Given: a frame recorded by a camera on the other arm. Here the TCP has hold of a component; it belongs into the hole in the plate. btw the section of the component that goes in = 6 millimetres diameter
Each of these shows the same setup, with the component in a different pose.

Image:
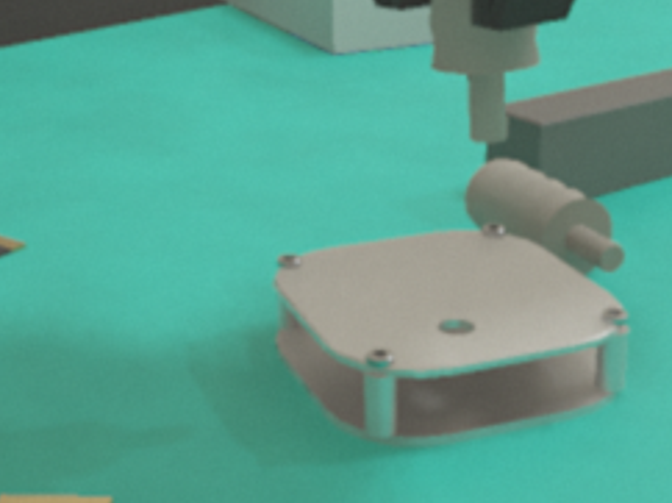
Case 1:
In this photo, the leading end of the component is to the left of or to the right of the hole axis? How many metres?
right, 0.0043 m

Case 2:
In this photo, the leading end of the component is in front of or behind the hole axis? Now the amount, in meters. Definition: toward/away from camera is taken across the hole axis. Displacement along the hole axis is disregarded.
behind, 0.0079 m

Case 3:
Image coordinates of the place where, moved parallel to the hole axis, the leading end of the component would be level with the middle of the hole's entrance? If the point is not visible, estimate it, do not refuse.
(482,308)

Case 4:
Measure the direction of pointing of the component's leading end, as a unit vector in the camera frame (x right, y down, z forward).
[0.07, 0.94, 0.34]

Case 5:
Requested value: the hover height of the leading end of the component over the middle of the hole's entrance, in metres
0.0298 m

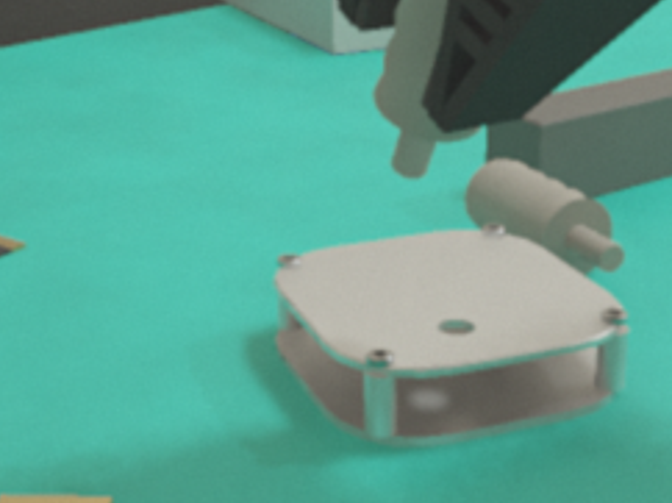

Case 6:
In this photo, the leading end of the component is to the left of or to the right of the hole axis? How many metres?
left, 0.0081 m

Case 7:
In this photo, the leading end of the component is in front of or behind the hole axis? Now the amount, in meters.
in front, 0.0015 m

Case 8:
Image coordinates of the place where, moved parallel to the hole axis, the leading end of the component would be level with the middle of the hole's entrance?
(407,329)

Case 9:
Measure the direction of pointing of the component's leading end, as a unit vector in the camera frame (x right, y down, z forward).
[-0.22, 0.70, 0.68]

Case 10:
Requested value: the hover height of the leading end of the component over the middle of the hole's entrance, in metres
0.0278 m

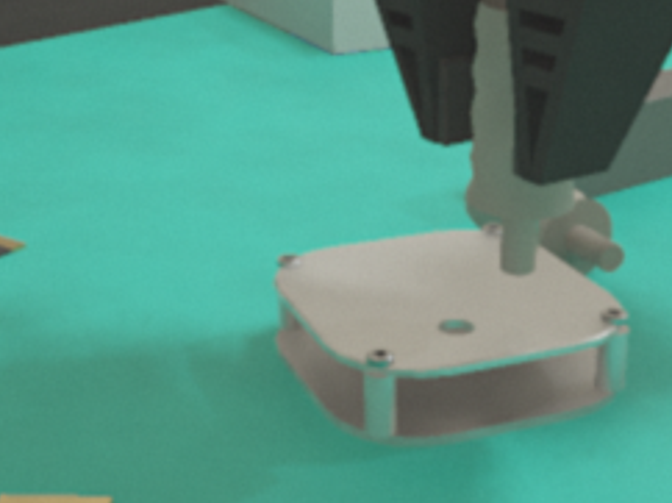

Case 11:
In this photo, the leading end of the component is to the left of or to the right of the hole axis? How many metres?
right, 0.0096 m

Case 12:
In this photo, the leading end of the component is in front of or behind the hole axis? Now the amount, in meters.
behind, 0.0051 m

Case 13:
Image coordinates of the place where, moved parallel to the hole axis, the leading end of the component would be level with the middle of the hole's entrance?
(515,316)

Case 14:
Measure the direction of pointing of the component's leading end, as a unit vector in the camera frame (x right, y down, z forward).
[0.00, 0.91, 0.42]

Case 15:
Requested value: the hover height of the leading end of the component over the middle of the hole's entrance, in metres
0.0086 m

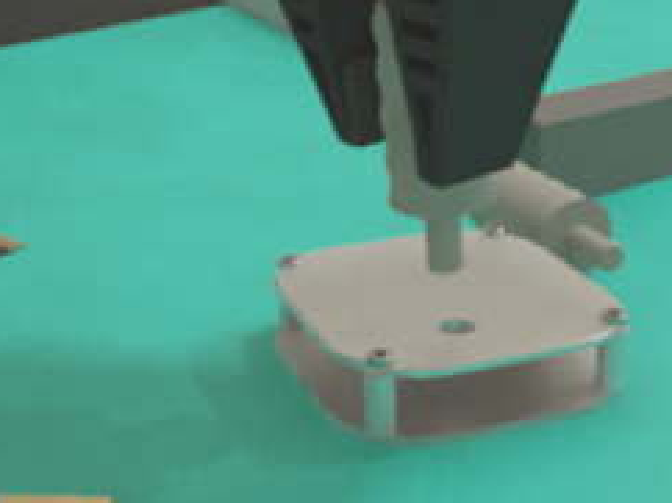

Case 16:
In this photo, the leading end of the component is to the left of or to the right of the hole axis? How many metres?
left, 0.0020 m

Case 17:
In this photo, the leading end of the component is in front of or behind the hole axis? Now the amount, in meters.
behind, 0.0026 m

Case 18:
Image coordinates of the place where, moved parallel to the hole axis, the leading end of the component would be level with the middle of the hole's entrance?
(444,320)

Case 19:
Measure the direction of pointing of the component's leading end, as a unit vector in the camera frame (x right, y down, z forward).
[0.09, 0.90, 0.42]

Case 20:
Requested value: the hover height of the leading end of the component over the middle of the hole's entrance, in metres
0.0095 m

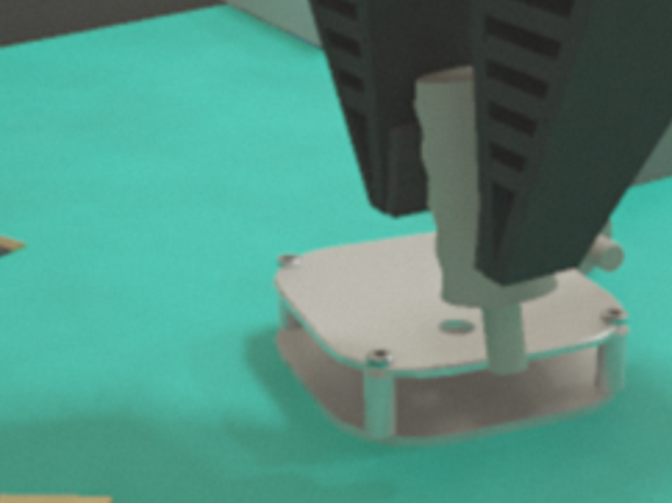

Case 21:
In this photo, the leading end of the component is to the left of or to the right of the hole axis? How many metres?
right, 0.0082 m

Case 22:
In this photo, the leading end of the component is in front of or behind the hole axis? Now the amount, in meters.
in front, 0.0206 m

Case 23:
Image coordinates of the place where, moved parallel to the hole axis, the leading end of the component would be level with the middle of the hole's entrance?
(507,385)

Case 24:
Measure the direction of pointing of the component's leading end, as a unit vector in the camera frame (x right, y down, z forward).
[0.14, 0.96, 0.26]

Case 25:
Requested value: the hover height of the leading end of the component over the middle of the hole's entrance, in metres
0.0029 m

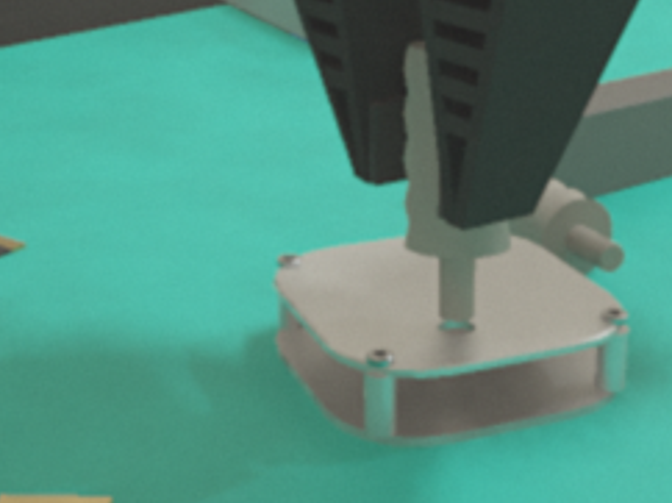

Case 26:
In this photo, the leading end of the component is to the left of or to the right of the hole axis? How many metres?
left, 0.0001 m

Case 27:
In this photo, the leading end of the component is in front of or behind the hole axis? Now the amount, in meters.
0.0000 m

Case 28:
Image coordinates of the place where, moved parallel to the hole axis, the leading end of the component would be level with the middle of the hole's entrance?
(456,327)

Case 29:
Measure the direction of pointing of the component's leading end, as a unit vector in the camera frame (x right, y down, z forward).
[0.01, 0.96, 0.29]

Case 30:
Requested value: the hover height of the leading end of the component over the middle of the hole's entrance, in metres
0.0019 m

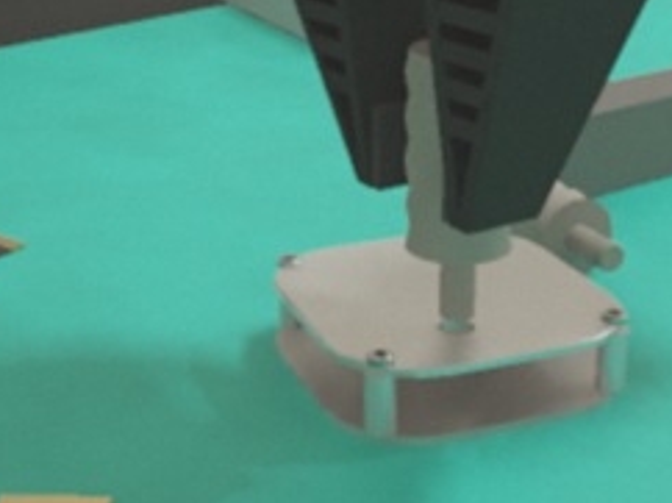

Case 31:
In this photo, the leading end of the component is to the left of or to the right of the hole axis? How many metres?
0.0000 m

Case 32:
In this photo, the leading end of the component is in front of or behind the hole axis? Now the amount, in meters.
0.0000 m

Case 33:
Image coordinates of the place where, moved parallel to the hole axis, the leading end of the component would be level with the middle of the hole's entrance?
(456,327)

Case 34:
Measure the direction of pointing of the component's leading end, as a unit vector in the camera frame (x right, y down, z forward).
[0.01, 0.92, 0.38]

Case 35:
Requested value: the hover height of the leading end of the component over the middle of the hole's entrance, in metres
0.0022 m

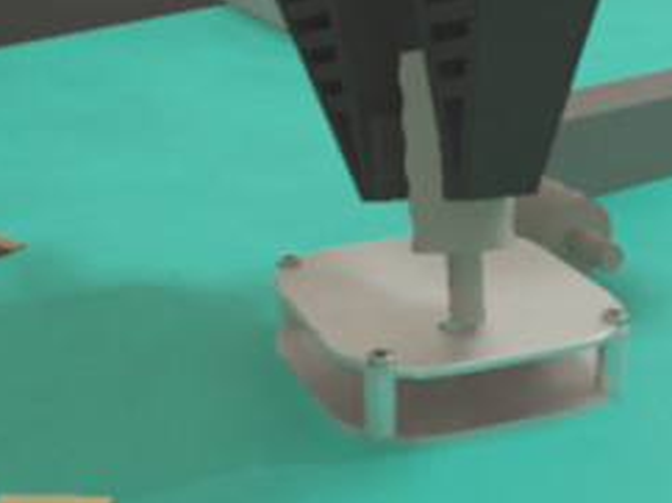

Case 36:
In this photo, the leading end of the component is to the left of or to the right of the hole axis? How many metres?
right, 0.0019 m

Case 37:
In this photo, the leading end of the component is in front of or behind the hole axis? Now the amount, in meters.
in front, 0.0005 m

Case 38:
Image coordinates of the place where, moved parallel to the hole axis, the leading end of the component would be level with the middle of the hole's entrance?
(467,328)

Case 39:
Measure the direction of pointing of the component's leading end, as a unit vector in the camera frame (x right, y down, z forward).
[0.07, 0.99, 0.09]

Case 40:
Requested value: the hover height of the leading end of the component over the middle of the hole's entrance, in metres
0.0010 m
